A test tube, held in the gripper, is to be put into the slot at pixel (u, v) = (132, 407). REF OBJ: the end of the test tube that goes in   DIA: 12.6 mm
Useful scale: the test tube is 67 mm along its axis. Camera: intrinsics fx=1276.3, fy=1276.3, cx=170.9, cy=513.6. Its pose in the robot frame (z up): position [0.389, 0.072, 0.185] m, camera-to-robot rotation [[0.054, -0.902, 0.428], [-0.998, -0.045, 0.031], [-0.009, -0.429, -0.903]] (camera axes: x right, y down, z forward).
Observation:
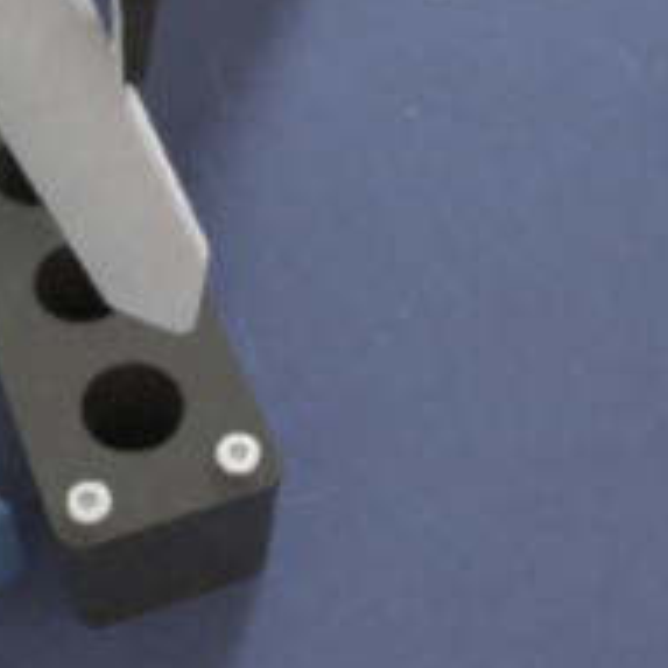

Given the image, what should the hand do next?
Swing the test tube's upper end 17° right, pivoting on its lower end. Shift the test tube 6.8 mm left and 5.9 mm farther from the camera. Then guide it straight in.

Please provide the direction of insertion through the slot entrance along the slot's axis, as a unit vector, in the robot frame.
[0.00, 0.00, -1.00]

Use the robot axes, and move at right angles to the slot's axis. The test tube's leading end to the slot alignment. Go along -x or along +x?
+x

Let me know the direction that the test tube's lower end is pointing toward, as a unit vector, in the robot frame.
[0.01, -0.30, -0.95]

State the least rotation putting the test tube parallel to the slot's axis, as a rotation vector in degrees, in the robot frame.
[17, 0, 0]
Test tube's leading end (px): [182, 322]
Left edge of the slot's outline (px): [79, 409]
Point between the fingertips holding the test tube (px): [2, 69]
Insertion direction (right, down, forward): [0.01, 0.43, 0.90]
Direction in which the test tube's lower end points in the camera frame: [0.31, 0.42, 0.86]
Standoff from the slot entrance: 29.3 mm
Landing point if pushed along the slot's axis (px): [183, 442]
